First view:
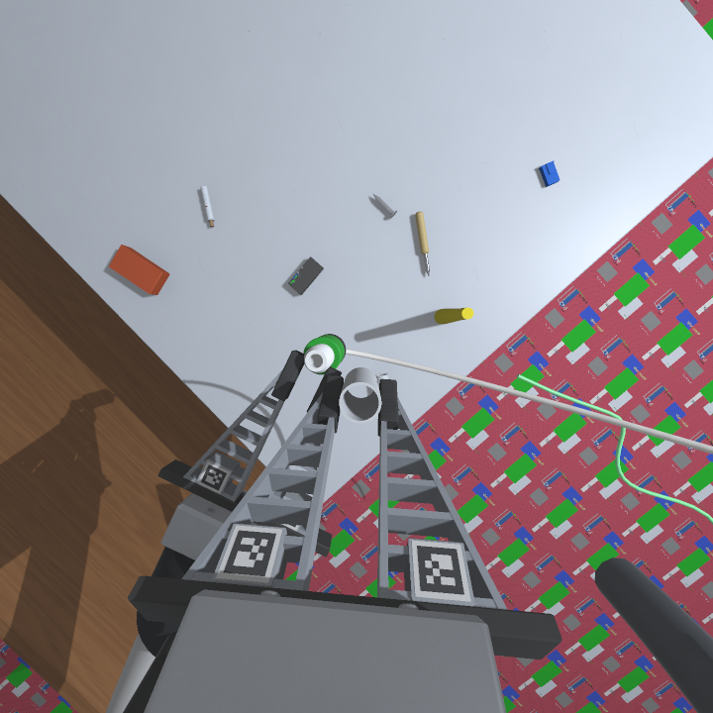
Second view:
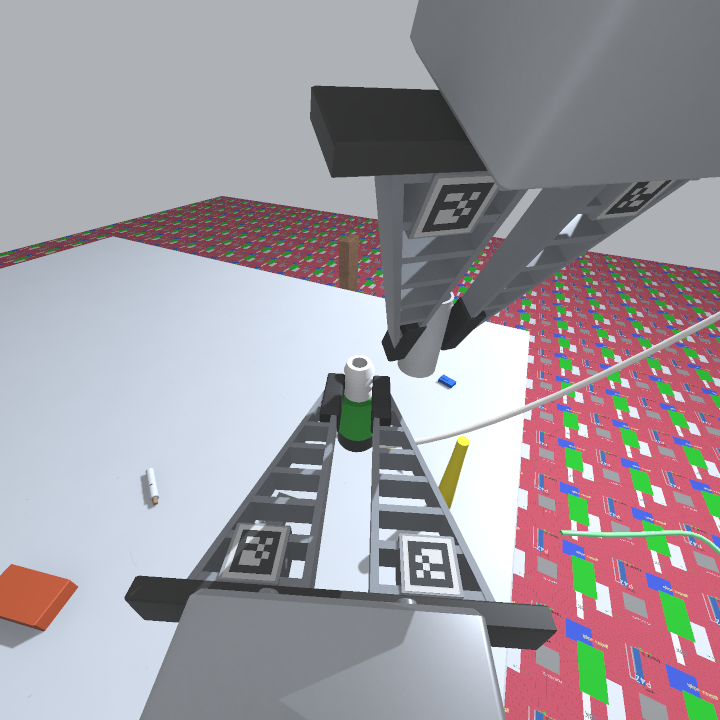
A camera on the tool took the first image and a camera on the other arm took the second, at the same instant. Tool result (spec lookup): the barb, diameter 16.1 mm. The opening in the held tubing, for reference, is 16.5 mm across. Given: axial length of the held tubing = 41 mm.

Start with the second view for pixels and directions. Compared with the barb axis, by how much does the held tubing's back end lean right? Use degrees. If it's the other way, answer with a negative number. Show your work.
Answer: Leading end at (416, 365)
20 mm back along its center line: (423, 333)
If it were straight, that would be at (422, 333)
The difference has a component of 1.3 px right
At about 2.16 px/mm, that's 1.3 / 2.16 = 0.6 mm
Its back end leans asin(0.6 / 20) = 2° that way, so its leading end points left
Answer: 2
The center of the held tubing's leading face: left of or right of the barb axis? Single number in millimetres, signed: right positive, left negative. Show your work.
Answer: Leading end at (416, 365), barb at (359, 362)
Gap along the axis ≈ 0.4 mm
Pushed straight on, it lands at (416, 366)
Its miss has a component of 56.7 px right
Scale that way ≈ 1.98 px/mm
Offset = 56.7 / 1.98 = 28.6 mm
Answer: 28.6
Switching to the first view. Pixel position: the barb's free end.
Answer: (315, 360)
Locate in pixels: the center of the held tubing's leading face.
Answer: (360, 383)
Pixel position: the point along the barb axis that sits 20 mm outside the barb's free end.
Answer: (309, 366)
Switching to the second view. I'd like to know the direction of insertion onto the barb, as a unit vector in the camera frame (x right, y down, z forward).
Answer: [-0.03, 0.77, 0.64]
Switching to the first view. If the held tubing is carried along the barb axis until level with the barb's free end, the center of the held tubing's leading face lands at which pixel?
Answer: (360, 383)
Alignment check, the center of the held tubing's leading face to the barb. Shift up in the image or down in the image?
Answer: up
